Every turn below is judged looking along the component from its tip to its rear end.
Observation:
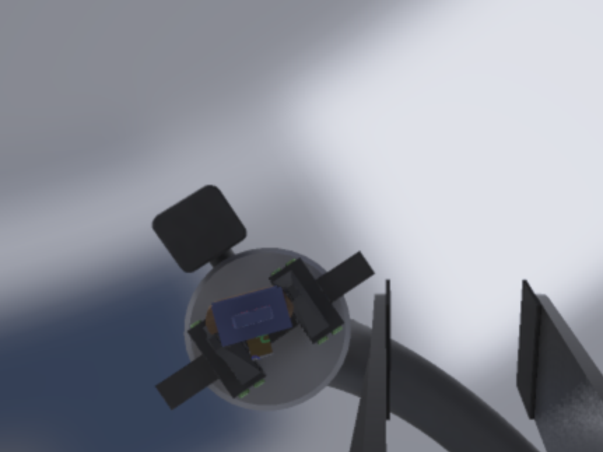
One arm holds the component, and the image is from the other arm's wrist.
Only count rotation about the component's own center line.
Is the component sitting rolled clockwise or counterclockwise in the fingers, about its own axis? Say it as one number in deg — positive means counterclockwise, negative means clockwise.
-18
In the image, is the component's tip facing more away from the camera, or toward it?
toward
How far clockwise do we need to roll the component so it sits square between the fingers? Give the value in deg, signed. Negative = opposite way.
-18
